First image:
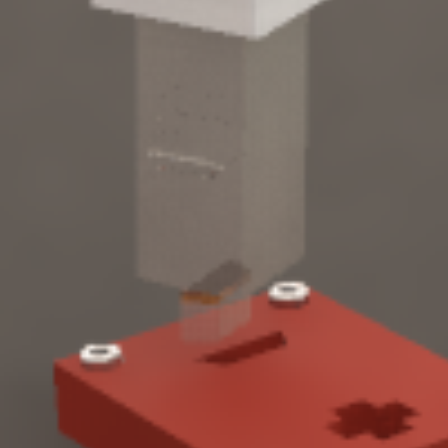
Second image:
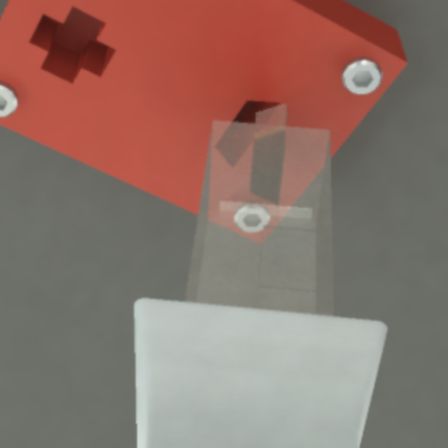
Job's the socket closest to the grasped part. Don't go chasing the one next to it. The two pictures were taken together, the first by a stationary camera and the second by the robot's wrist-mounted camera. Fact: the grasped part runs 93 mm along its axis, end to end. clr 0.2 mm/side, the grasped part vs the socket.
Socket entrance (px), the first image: [247, 350]
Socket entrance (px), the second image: [243, 130]
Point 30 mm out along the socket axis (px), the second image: [245, 240]
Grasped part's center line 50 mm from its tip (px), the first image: [222, 25]
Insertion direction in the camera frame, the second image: [0.05, -0.59, 0.80]
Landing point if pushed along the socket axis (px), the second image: [268, 127]
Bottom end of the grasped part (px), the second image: [268, 138]
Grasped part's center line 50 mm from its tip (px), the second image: [253, 363]
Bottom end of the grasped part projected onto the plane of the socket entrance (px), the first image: [221, 347]
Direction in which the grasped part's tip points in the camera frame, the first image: [-0.01, 0.94, 0.34]
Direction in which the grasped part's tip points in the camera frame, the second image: [0.12, -0.62, 0.78]
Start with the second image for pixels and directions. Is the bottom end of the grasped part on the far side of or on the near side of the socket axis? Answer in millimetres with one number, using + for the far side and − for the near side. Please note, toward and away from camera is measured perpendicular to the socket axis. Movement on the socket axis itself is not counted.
0
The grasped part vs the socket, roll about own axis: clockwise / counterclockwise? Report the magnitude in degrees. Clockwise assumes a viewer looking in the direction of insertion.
Counterclockwise, 27.4 degrees
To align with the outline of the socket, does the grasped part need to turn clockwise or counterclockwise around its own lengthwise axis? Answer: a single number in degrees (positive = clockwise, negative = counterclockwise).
+27.4
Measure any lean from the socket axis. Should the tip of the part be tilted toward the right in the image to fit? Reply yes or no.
no
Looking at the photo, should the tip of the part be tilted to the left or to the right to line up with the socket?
To the left.
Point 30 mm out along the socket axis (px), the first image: [234, 170]
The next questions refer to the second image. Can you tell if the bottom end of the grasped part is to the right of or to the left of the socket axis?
Right
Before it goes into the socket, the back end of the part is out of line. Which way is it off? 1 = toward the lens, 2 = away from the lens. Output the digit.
2
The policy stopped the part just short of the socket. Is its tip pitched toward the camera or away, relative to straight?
Its tip is pitched toward the camera.
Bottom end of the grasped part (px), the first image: [219, 327]
